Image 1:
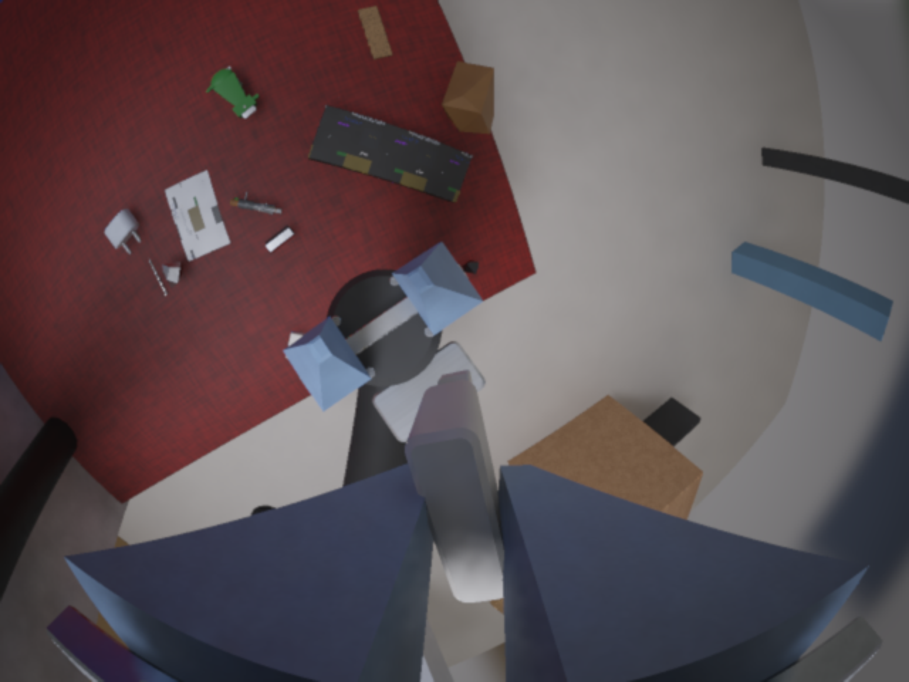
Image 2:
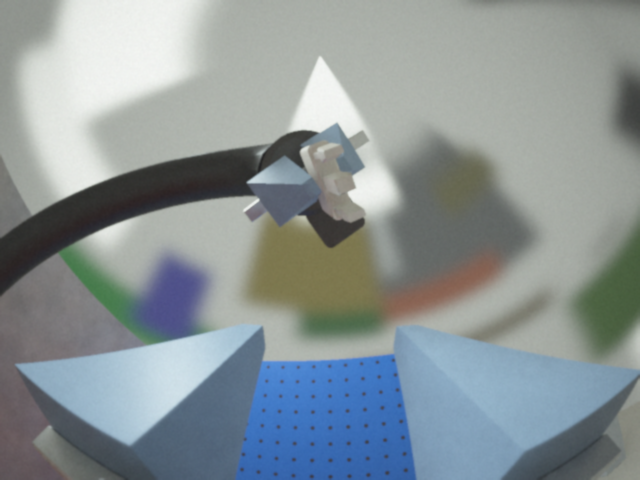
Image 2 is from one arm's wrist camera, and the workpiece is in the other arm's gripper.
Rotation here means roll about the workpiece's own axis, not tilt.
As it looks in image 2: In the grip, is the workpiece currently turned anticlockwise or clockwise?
clockwise
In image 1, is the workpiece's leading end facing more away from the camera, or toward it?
away
